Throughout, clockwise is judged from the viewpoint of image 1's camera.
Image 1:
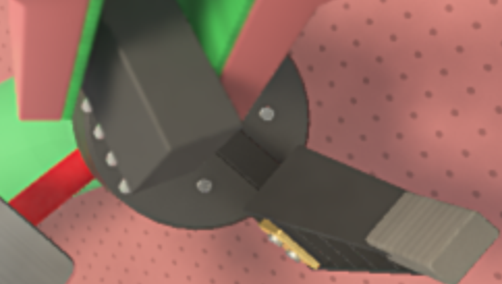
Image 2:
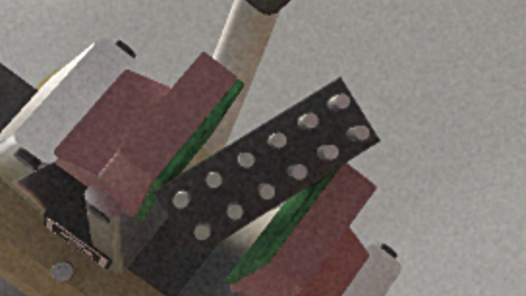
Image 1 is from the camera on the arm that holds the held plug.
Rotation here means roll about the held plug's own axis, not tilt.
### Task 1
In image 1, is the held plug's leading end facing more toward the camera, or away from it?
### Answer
away

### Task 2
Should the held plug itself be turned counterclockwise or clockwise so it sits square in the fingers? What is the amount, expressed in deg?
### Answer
20° clockwise
